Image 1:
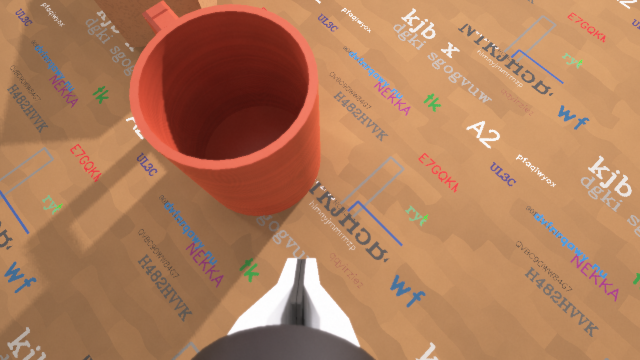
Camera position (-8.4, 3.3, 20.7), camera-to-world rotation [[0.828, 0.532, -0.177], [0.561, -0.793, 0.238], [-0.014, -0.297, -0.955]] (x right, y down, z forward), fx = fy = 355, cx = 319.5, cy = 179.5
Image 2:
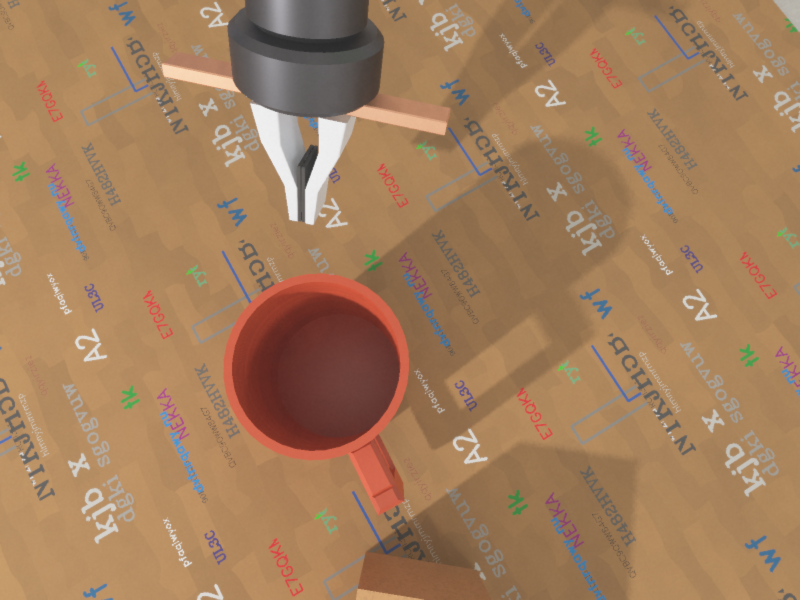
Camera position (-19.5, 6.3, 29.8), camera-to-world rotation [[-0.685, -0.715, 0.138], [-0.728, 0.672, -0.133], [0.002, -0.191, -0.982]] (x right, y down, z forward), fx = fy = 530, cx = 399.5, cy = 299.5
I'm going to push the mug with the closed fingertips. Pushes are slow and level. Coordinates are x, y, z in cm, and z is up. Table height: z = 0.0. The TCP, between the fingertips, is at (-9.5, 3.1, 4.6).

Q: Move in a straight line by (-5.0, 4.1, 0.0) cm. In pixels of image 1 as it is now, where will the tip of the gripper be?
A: (266, 146)

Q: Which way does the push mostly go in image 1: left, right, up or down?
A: up

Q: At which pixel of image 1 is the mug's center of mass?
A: (242, 124)

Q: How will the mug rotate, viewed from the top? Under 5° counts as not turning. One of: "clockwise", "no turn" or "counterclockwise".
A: counterclockwise

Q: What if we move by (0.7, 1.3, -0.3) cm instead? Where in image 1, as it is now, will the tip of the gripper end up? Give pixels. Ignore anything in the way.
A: (332, 263)

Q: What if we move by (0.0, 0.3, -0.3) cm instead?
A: (305, 274)

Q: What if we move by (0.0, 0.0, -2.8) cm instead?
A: (305, 281)
